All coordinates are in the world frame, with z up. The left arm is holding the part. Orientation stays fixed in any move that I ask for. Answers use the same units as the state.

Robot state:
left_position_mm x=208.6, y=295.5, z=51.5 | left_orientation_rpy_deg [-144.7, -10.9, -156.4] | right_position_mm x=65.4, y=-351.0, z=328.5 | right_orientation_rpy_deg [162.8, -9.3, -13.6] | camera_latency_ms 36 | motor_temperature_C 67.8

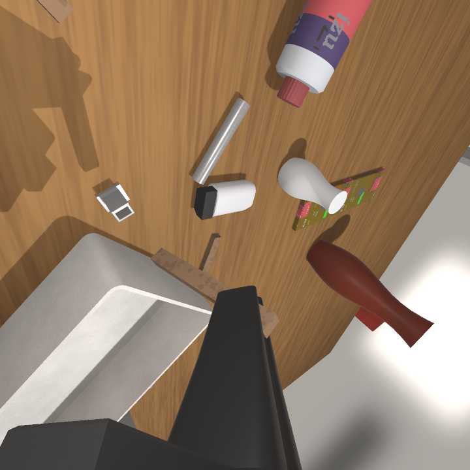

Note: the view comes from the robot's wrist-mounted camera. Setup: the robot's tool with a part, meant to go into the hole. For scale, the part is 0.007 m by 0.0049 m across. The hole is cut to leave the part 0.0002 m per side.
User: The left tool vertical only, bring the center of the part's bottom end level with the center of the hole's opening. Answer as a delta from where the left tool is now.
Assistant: x=0.0, y=0.0, z=-38.0
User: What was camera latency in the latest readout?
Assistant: 36 ms
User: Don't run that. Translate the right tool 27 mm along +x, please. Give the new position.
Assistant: x=92.4, y=-351.0, z=328.5
